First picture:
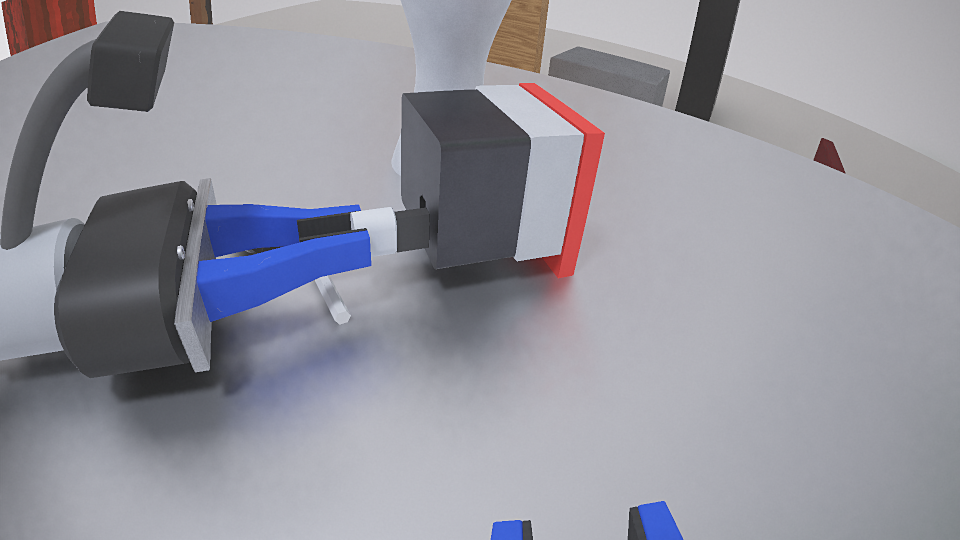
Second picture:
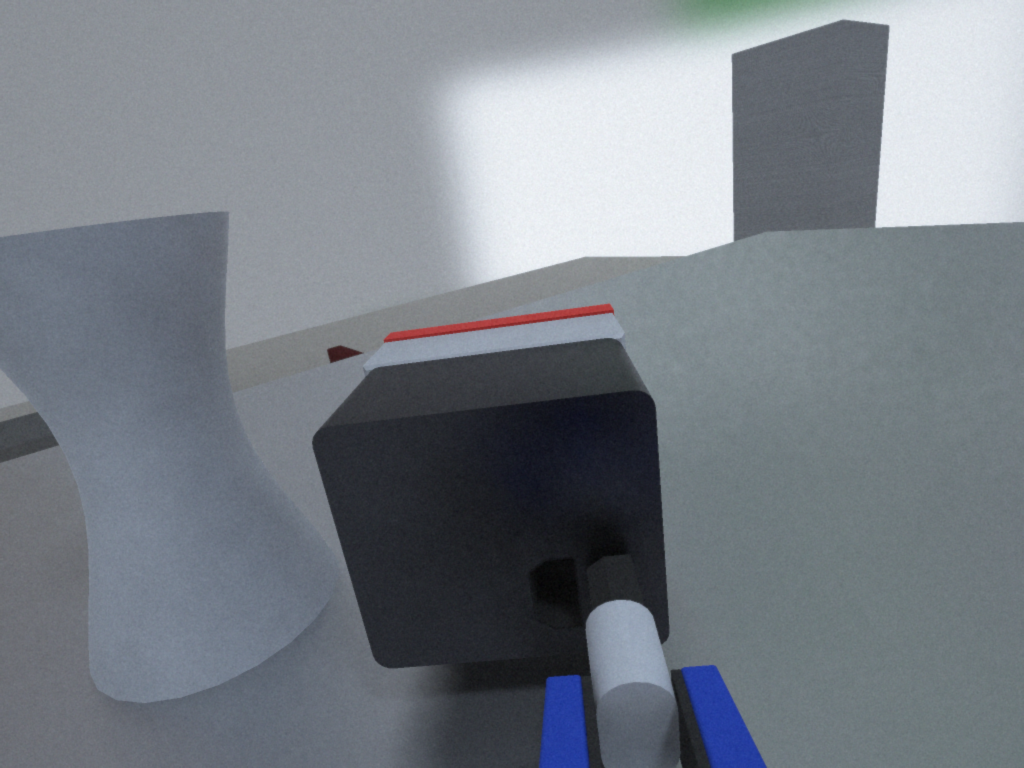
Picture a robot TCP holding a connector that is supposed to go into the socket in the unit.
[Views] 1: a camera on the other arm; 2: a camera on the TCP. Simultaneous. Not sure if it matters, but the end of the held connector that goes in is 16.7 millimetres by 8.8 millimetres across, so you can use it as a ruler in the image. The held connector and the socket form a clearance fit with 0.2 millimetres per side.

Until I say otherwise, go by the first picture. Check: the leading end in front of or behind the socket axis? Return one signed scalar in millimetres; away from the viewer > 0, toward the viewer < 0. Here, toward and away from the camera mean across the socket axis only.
-10.0
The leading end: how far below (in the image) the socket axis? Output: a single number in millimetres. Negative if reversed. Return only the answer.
+5.4
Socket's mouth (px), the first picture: (422, 213)
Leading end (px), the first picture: (426, 225)
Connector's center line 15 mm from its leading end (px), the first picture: (391, 230)
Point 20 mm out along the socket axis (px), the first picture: (377, 219)
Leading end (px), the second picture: (611, 590)
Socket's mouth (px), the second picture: (555, 594)
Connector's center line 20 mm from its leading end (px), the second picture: (626, 672)
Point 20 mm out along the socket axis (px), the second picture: (559, 675)
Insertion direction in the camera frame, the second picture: [0.04, -0.33, 0.94]
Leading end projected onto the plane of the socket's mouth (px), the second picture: (610, 585)
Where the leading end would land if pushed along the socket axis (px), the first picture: (429, 225)
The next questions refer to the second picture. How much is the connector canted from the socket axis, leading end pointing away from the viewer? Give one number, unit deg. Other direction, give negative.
0
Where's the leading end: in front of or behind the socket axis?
In front
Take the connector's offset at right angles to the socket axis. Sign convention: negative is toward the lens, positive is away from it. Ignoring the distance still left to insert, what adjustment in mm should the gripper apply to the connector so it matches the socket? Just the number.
1.0
